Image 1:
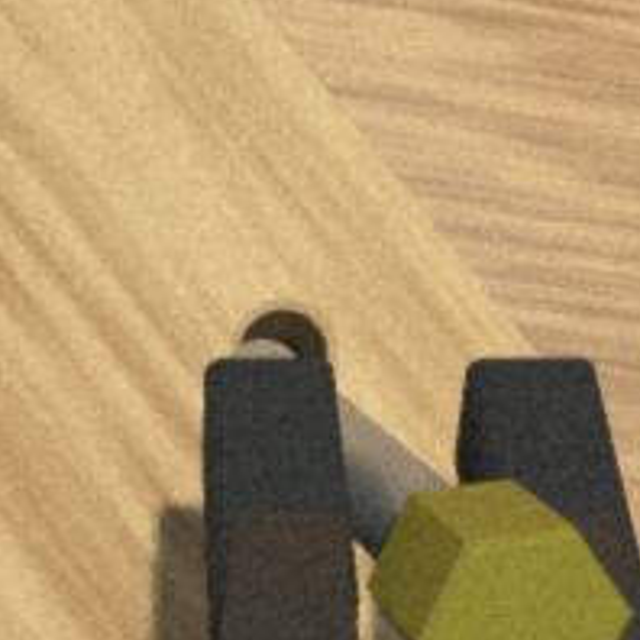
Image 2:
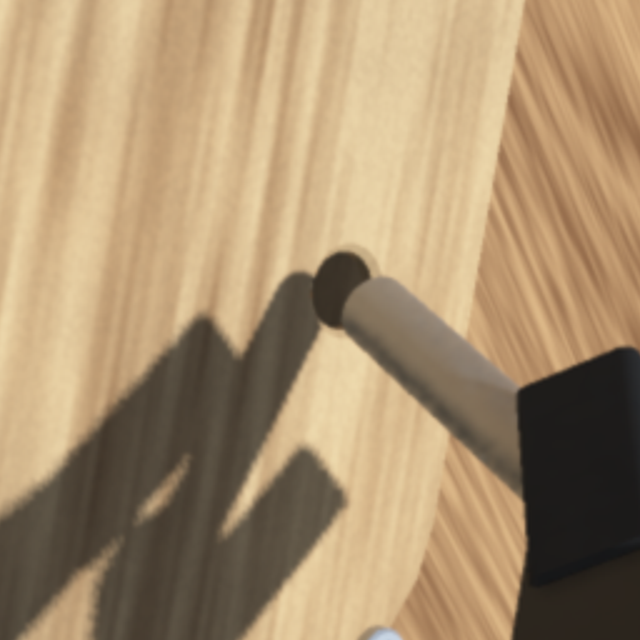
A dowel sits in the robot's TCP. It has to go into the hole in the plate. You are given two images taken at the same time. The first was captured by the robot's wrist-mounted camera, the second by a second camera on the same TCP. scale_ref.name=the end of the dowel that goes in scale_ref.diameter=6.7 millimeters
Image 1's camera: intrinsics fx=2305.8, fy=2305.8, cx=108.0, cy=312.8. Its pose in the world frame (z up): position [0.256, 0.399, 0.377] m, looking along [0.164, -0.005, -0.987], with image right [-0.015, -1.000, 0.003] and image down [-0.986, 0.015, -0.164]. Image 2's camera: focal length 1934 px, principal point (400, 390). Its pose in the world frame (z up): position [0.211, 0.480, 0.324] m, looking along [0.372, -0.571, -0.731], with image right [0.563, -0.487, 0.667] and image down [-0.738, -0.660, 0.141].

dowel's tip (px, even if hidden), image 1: (258, 378)
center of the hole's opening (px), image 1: (284, 351)
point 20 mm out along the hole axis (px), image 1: (305, 312)
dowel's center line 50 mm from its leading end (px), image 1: (443, 551)
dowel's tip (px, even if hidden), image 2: (370, 306)
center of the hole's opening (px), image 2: (347, 291)
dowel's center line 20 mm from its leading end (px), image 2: (489, 414)
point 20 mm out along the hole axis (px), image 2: (495, 314)
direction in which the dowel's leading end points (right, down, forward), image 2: [-0.50, -0.48, 0.72]
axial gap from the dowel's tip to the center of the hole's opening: 8.5 mm
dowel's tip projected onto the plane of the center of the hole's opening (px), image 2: (310, 296)
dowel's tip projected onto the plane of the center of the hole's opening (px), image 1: (251, 392)
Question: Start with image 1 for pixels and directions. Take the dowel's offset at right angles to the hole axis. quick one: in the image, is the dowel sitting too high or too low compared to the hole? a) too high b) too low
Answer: b
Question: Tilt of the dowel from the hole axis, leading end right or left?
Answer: left
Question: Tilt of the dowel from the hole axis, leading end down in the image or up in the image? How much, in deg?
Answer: up, 20°
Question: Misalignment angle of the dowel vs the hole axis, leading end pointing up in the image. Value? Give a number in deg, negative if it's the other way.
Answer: +20
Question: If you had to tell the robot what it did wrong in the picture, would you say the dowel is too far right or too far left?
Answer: I'd say it's too far left.
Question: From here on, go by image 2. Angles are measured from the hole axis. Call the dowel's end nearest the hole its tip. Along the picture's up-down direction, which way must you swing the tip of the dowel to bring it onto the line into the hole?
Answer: Downward
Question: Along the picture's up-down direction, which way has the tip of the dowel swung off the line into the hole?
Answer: Upward
